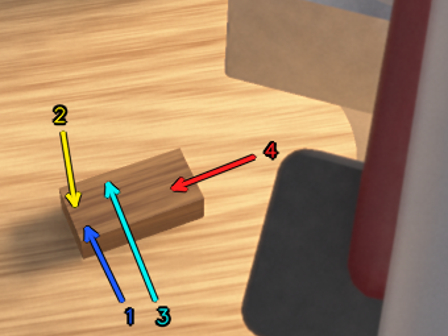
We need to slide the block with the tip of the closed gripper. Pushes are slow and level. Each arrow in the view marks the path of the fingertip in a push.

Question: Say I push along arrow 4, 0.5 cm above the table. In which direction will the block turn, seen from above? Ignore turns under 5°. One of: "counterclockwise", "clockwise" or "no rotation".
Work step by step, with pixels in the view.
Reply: The push goes from [253, 157] to [173, 188].
In the view, it goes mostly left.
The center of mass is at [132, 203].
The push's line passes through the center of mass.
Pushing left, through the center of mass, slides it with almost no turn.
Answer: no rotation
